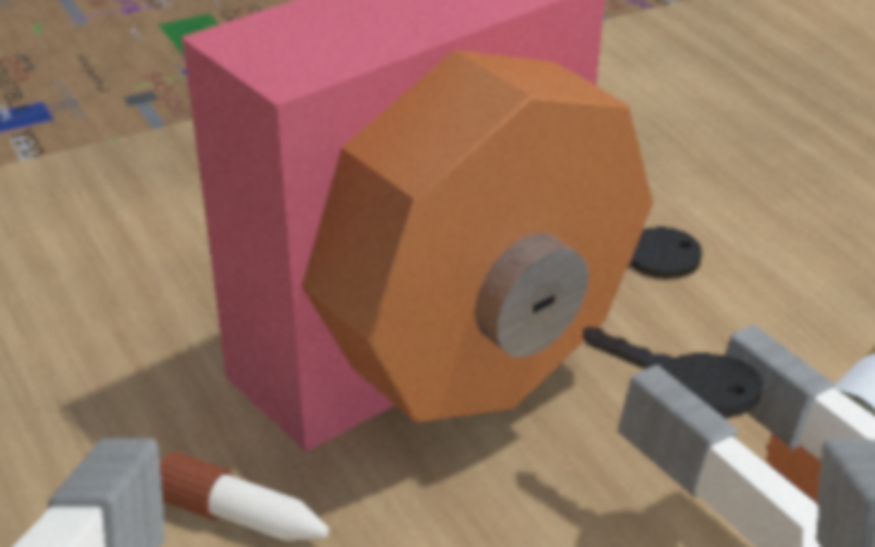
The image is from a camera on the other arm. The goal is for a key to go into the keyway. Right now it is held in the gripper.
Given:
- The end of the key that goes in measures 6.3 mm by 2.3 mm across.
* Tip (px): [584, 331]
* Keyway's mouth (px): [543, 304]
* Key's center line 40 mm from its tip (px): [729, 393]
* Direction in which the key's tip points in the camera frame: [-0.75, -0.38, 0.54]
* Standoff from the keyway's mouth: 9.7 mm
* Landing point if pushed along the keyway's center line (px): [556, 311]
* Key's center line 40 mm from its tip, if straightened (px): [710, 421]
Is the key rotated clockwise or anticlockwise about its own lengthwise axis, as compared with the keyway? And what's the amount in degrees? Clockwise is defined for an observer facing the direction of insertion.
Can't tell exactly from this view: probably between 23.0° clockwise and 14.0° anticlockwise. A closer look or another angle would help.
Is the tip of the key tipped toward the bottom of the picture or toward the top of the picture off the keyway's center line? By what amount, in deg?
Down, 10.6°
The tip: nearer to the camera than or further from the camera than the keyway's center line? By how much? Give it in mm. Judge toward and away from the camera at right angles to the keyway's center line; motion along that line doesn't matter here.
Further, 6.1 mm
